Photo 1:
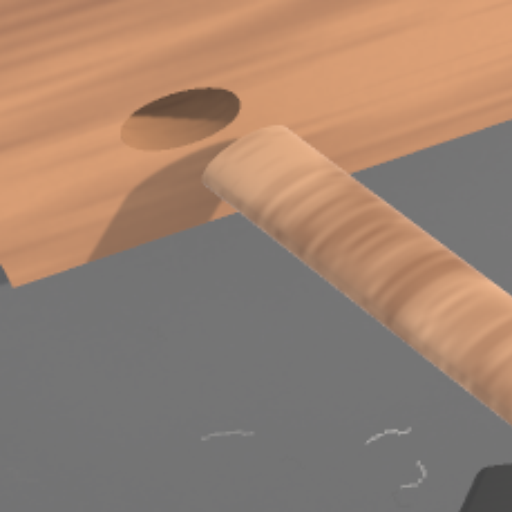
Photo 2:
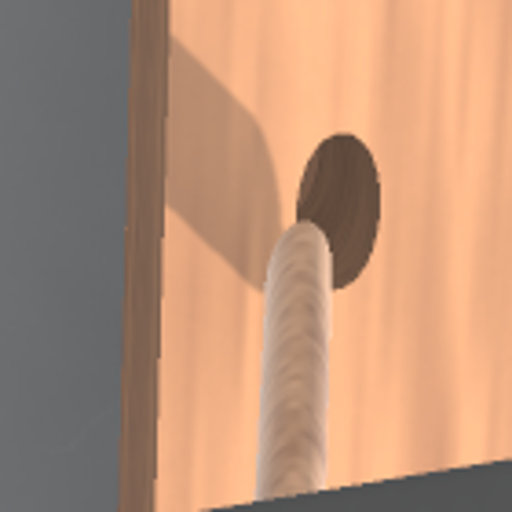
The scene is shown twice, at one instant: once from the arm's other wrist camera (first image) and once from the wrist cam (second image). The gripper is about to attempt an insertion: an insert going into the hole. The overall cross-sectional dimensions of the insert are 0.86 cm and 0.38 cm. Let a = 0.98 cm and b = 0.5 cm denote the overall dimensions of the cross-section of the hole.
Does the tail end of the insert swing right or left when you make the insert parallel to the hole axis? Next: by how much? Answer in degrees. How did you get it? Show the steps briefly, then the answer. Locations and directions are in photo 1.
Tip at (245, 155)
20 mm back along its center line: (405, 278)
If it were straight, that would be at (314, 297)
The difference has a component of 91.7 px right
At about 13.27 px/mm, that's 91.7 / 13.27 = 6.9 mm
Its tail end leans asin(6.9 / 20) = 20° that way, so its tip points left
Answer: left, 20°
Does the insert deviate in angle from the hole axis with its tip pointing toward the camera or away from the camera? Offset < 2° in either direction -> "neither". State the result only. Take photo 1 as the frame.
toward
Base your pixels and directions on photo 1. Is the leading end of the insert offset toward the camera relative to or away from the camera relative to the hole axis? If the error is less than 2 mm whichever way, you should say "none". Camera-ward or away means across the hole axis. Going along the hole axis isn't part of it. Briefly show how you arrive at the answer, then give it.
Photo 1: tip at (245, 155), hole at (181, 119)
Photo 2: tip at (298, 281), hole at (338, 212)
Let g be the gap along the axis, d the offset away from photo 1's camera, and s the offset to the right in photo 1
s ≈ 3.4 mm
In photo 1 it looks 4.4 mm out along the axis: 0.55 g + 0.84 d - 0.01 s = 4.4
In photo 2 it looks 1.8 mm out along the axis: 0.21 g - 0.58 d + 0.78 s = 1.8
Solving: g = 3.7 mm, d = 2.8 mm
Answer: away
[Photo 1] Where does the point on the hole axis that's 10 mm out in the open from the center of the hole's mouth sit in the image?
(211, 186)
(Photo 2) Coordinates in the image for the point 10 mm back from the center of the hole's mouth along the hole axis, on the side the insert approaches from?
(361, 238)
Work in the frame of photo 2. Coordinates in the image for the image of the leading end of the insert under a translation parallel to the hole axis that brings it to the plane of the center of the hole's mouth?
(290, 270)
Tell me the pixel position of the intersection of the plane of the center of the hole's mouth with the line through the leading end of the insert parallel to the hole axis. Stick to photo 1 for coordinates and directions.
(233, 131)
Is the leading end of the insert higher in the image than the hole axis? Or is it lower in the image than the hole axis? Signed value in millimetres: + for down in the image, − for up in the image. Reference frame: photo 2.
3.8
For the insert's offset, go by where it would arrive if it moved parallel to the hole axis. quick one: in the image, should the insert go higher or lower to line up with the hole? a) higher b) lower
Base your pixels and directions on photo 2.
a
